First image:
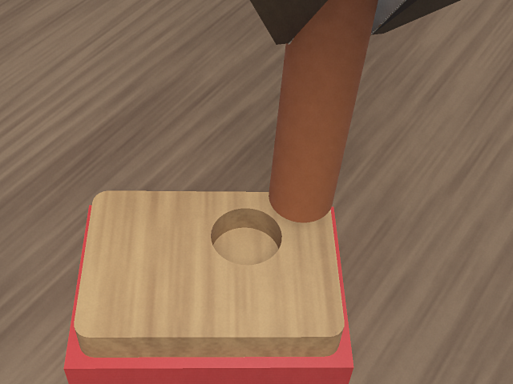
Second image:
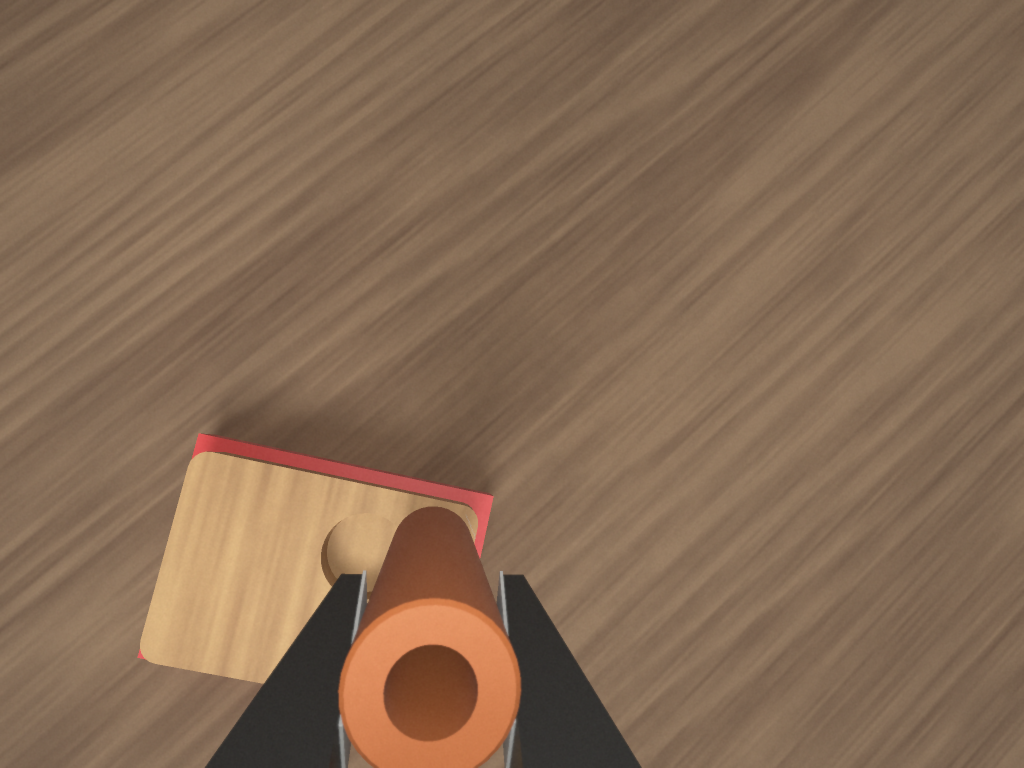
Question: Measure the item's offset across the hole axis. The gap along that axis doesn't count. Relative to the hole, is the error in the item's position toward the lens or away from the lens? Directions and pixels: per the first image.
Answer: Away from the lens
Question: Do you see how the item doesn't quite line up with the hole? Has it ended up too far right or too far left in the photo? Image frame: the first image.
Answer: It's ended up too far right.
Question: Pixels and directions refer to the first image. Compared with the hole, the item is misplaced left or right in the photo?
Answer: Right
